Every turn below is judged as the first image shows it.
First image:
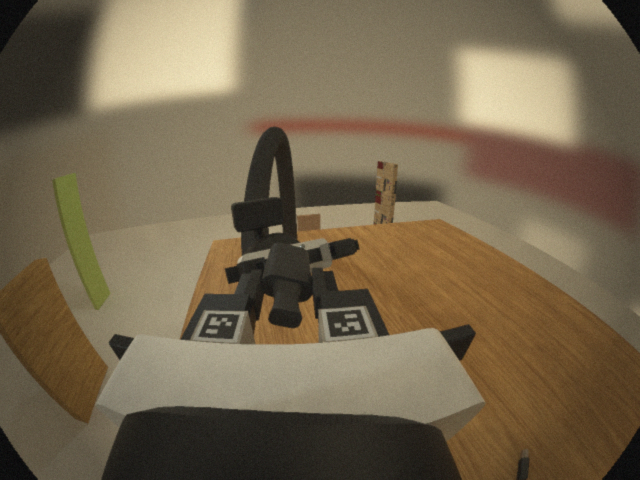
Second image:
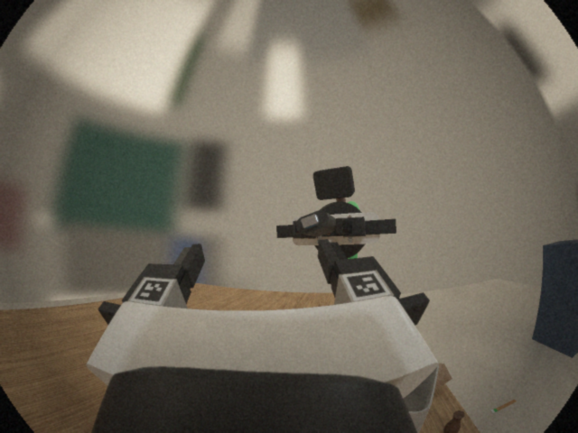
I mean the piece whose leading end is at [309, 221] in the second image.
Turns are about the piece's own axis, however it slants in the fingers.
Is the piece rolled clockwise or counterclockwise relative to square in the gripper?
clockwise
